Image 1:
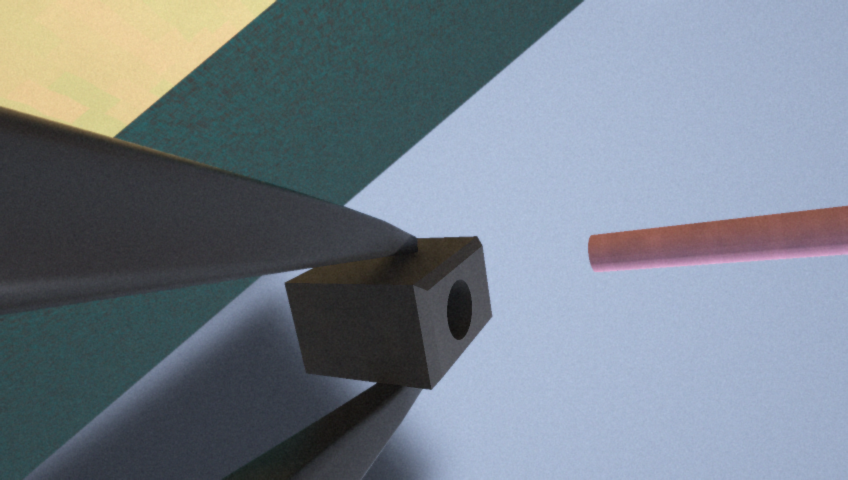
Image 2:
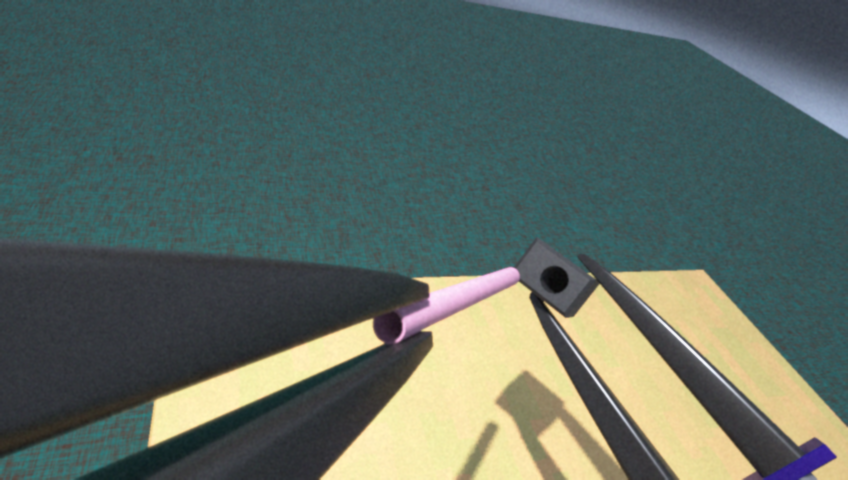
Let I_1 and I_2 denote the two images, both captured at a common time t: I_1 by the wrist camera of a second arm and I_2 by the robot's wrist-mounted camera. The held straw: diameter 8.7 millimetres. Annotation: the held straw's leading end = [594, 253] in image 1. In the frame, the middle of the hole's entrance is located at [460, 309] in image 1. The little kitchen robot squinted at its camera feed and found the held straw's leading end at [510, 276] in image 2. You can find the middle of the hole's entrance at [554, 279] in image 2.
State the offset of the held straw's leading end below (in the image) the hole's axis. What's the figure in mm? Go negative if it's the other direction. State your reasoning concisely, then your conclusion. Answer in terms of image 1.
Leading end at [594, 253], hole at [460, 309]
Gap along the axis ≈ 30.0 mm
Pushed straight in, it lands at [473, 255]
Its miss has a component of 54.4 px up in the image
Scale that way ≈ 3.99 px/mm
Offset = 54.4 / 3.99 = 13.6 mm
=> -13.6
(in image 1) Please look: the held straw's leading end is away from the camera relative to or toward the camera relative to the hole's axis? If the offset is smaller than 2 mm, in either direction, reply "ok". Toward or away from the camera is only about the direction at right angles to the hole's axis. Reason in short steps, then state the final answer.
Leading end at [594, 253], hole at [460, 309]
Gap along the axis ≈ 30.0 mm
Pushed straight in, it lands at [473, 255]
Its miss has a component of 13.3 px away from the camera
Scale that way ≈ 1.61 px/mm
Offset = 13.3 / 1.61 = 8.3 mm
=> Away
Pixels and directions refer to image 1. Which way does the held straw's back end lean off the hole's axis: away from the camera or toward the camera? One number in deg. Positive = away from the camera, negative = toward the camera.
-7
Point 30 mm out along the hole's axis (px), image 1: [587, 314]
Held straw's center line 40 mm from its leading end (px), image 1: [812, 233]
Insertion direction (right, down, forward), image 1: [-0.88, 0.03, 0.48]
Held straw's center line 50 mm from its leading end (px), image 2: [481, 288]
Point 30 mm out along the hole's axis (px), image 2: [544, 276]
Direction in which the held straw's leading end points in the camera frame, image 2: [0.38, -0.02, 0.92]
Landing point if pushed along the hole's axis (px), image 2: [523, 279]
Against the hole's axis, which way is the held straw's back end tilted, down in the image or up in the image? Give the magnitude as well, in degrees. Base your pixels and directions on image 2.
Down, 8°
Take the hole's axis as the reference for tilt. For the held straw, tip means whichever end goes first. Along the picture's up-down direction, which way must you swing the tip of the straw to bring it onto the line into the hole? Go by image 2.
Downward
